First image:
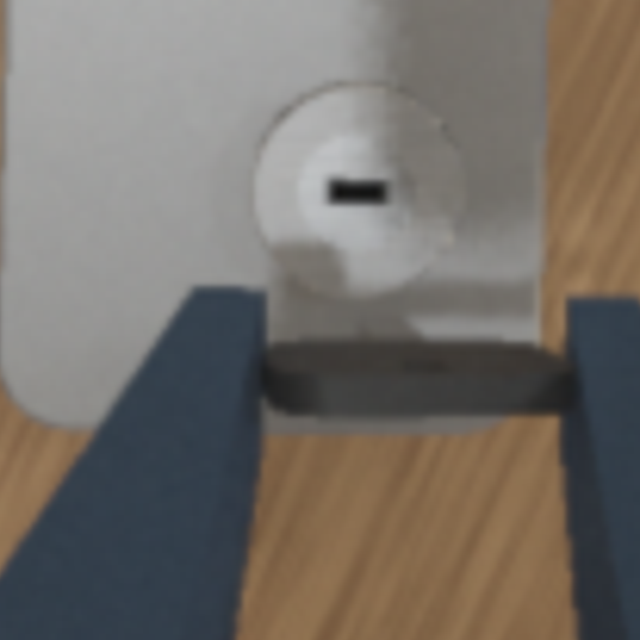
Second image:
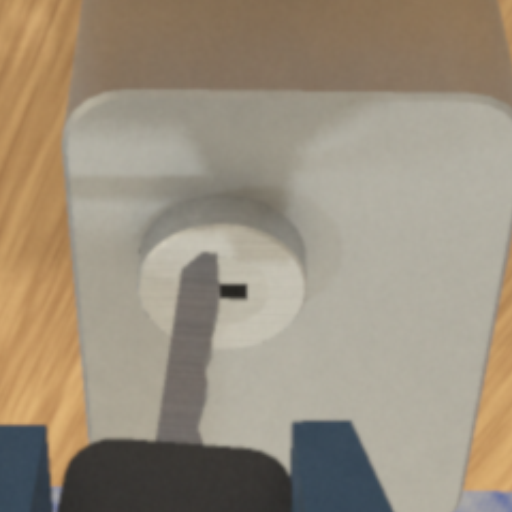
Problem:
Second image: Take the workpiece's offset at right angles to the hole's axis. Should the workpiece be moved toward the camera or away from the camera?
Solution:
away from the camera
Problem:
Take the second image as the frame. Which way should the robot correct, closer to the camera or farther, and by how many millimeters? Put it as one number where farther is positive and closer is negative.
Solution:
+12.1 mm
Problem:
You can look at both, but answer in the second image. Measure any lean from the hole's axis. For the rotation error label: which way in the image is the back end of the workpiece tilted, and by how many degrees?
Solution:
Left, 5°
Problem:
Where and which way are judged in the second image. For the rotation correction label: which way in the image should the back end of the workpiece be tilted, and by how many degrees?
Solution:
Right, 5°
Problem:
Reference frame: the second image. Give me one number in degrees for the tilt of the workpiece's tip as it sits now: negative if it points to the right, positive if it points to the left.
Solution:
-5°
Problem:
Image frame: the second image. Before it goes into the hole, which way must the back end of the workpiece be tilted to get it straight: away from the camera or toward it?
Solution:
The back end must be tilted 5° toward the camera.
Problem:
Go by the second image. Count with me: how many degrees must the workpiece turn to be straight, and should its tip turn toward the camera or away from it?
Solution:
5 degrees, away from the camera.
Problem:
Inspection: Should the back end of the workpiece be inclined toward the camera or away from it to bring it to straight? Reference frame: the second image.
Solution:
The back end should be inclined 5° toward the camera.
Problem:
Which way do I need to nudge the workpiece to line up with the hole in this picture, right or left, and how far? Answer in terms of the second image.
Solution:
Right, 1.6 mm
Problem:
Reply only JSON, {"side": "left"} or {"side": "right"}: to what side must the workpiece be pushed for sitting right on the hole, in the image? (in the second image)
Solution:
{"side": "right"}
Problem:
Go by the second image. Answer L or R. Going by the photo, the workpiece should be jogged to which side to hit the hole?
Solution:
R
